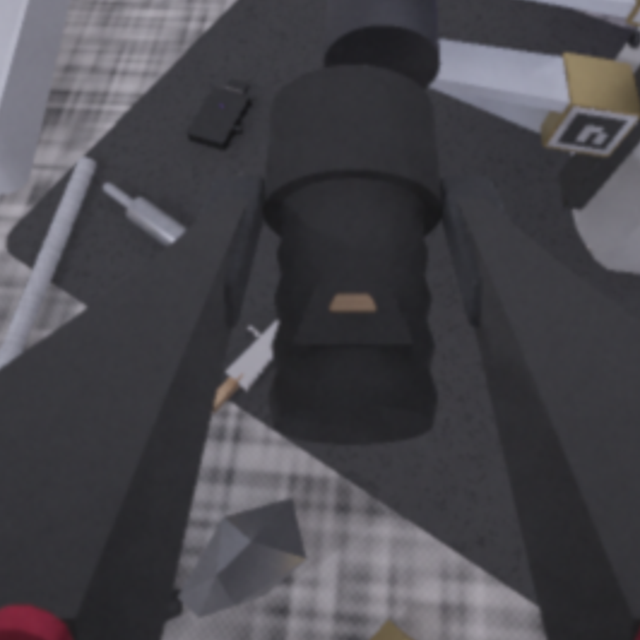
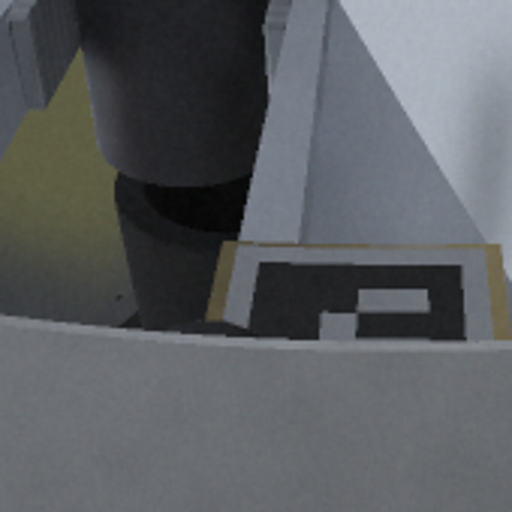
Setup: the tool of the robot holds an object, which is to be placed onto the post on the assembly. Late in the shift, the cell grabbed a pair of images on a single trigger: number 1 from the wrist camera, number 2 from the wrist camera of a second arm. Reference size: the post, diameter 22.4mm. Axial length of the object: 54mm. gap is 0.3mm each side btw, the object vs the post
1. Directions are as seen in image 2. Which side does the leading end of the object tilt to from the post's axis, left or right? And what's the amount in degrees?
1° left

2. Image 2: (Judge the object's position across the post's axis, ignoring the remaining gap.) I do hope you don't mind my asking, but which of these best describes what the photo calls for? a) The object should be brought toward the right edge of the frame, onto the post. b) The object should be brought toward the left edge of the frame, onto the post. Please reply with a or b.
b

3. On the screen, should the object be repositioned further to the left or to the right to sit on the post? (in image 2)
It should be repositioned further to the left.

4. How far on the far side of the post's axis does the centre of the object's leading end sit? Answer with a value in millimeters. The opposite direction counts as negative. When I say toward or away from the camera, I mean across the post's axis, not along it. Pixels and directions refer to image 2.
4

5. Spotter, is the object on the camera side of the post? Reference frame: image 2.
No

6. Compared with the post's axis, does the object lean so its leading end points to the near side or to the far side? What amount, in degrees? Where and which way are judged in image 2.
2° to the far side

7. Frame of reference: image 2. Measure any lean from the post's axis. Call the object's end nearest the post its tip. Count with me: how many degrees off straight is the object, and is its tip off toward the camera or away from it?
2 degrees, away from the camera.

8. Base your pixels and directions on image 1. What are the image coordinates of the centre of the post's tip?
(381, 65)

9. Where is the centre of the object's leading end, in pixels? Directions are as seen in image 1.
(352, 115)

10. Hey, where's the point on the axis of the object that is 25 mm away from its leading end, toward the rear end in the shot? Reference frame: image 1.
(352, 238)

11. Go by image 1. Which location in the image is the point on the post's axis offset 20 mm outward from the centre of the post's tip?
(382, 152)

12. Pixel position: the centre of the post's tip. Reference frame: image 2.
(194, 127)

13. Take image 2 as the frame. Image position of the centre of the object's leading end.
(235, 175)

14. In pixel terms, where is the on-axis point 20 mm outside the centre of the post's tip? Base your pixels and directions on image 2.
(211, 259)

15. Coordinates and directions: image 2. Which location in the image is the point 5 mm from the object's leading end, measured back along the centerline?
(239, 208)

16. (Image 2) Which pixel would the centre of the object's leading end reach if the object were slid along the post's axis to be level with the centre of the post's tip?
(228, 105)

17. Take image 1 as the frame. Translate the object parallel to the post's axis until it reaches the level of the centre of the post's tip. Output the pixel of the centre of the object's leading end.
(353, 73)
